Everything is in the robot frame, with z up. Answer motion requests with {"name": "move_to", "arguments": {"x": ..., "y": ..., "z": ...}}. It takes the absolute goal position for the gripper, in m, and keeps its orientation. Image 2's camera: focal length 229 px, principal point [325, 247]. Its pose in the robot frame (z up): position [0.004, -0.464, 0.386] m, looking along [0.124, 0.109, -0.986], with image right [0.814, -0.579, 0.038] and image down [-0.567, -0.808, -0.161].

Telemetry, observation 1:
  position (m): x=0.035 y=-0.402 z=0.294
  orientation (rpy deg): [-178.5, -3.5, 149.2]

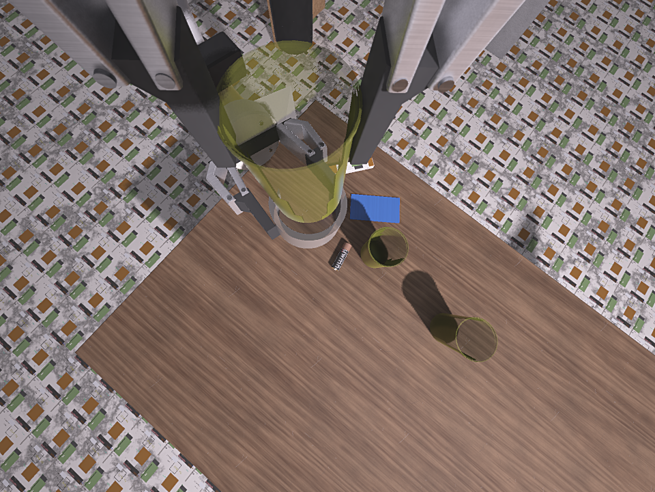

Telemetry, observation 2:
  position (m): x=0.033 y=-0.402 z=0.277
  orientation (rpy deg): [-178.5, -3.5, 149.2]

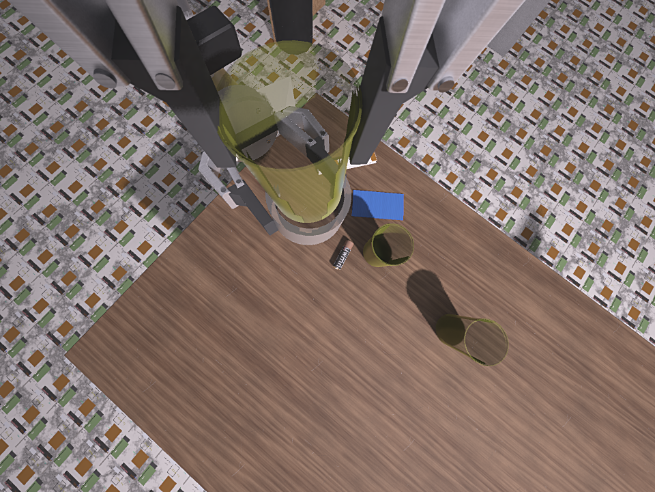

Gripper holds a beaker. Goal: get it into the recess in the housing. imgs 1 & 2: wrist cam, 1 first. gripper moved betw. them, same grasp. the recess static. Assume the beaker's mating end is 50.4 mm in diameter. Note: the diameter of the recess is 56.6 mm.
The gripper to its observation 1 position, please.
{"name": "move_to", "arguments": {"x": 0.035, "y": -0.402, "z": 0.294}}
